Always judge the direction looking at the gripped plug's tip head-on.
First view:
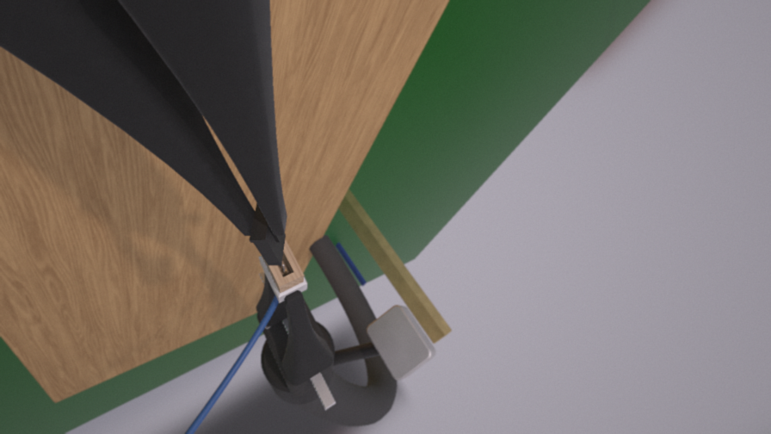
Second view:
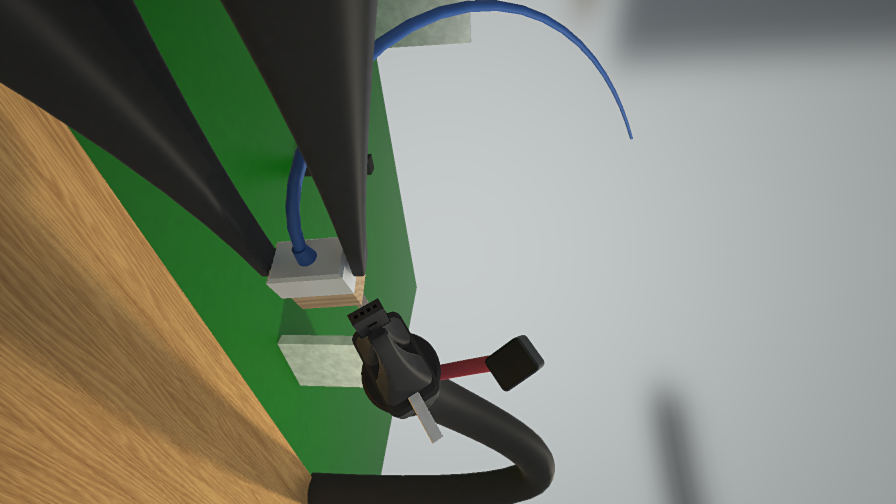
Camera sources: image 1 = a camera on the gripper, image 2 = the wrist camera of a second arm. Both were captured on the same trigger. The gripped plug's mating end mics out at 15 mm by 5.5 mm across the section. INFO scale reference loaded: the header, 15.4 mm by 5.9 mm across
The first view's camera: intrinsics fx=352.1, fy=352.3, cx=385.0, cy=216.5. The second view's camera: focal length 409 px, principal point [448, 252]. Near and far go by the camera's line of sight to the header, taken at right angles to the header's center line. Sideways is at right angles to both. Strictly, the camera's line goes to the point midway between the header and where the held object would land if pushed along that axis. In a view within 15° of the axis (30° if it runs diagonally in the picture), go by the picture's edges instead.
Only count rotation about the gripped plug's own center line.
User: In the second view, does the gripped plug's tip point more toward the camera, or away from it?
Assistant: Toward

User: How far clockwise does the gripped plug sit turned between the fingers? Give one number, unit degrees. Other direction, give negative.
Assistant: 0.0
